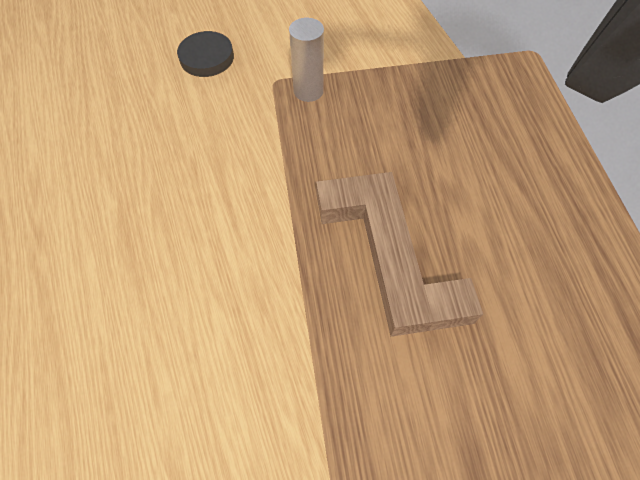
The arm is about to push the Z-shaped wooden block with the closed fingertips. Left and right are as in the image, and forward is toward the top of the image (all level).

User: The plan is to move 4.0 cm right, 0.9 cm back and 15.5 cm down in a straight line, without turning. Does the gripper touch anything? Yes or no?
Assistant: No
